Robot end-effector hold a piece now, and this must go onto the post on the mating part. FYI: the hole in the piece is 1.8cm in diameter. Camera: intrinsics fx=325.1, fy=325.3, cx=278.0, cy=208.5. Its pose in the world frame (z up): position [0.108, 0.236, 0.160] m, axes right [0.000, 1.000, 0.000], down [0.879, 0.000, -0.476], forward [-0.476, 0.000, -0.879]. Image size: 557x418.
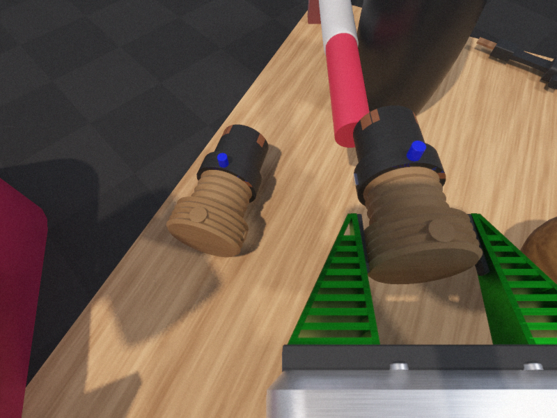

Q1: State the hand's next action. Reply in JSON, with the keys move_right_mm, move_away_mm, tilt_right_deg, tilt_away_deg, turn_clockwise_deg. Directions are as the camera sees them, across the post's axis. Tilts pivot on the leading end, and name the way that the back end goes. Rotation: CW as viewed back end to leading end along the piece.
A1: {"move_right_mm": -13.1, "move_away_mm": 2.9, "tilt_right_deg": -3, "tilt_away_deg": 1, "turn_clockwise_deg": 0}
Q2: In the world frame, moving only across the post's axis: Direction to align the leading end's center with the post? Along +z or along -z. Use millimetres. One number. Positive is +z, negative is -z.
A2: -7.2
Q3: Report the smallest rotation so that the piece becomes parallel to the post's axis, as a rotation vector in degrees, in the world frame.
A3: [0, 2, -2]
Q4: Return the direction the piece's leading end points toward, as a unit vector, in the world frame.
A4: [-1.00, -0.04, -0.03]
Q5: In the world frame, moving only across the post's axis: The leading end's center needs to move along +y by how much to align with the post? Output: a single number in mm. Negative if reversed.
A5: -11.3
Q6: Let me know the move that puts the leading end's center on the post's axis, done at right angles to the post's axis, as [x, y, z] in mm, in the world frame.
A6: [0.0, -11.3, -7.2]
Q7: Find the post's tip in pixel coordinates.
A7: (353, 135)
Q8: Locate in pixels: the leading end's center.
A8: (383, 128)
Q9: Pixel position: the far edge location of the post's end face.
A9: (356, 147)
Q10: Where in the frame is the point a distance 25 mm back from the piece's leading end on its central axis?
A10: (396, 176)
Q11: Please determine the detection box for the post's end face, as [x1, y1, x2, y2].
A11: [334, 122, 372, 147]
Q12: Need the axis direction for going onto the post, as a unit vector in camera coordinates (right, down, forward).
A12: [0.00, -0.88, 0.48]
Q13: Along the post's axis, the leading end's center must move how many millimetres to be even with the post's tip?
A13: 2.5 mm
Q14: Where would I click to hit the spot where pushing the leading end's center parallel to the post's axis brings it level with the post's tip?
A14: (383, 124)
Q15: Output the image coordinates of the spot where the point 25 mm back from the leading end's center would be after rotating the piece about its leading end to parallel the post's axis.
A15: (393, 177)
